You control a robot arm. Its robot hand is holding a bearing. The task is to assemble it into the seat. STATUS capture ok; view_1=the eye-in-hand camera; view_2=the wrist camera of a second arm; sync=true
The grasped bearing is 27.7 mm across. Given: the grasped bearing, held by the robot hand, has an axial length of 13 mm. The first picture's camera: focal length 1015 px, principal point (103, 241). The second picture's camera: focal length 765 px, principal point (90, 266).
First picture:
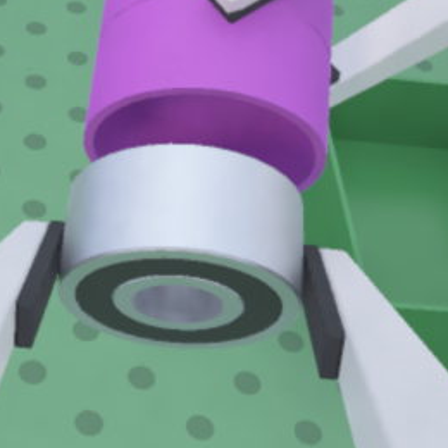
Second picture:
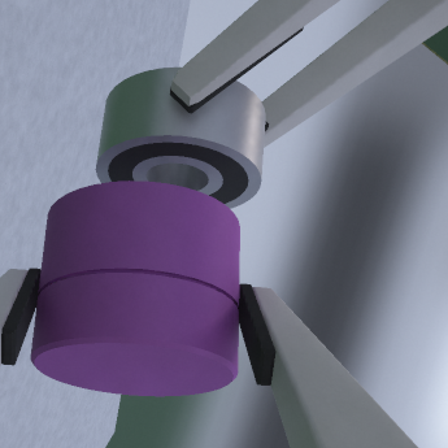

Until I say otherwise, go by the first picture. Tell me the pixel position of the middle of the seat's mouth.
(202, 155)
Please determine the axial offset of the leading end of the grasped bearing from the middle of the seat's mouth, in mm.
10.4
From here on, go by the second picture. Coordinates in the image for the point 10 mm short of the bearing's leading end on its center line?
(182, 127)
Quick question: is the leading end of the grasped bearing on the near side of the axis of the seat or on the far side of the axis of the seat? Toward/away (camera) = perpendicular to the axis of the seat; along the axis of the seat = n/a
Far side
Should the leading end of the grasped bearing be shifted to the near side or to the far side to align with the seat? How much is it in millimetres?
1.8 mm to the near side
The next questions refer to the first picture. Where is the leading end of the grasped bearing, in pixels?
(184, 207)
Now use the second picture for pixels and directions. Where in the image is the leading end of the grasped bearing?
(177, 178)
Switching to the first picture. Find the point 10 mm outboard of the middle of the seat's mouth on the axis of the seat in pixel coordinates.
(195, 225)
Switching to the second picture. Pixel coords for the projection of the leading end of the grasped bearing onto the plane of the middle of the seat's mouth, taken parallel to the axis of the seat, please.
(174, 234)
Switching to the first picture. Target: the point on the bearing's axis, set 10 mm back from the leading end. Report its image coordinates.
(179, 284)
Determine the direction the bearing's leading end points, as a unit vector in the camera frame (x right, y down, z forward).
[0.10, -0.89, 0.45]
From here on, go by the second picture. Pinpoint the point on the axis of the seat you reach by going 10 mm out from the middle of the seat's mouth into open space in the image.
(146, 173)
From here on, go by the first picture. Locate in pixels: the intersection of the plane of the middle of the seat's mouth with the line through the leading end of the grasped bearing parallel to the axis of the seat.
(192, 132)
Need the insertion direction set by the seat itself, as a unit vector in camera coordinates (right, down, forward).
[0.13, -0.90, 0.41]
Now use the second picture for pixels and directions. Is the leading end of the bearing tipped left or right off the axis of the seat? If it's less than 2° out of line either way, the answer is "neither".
Left
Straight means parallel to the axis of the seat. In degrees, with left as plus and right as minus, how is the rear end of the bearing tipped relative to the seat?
-3°
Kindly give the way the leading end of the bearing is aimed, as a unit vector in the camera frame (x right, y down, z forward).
[-0.14, 0.93, -0.35]
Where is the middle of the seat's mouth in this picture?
(142, 227)
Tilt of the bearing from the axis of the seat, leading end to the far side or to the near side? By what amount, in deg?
2° to the far side
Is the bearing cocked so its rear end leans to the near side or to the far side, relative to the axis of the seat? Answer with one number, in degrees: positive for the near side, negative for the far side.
2
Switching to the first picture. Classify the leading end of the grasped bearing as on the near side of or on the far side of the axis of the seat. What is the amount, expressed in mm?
5.3 mm to the near side
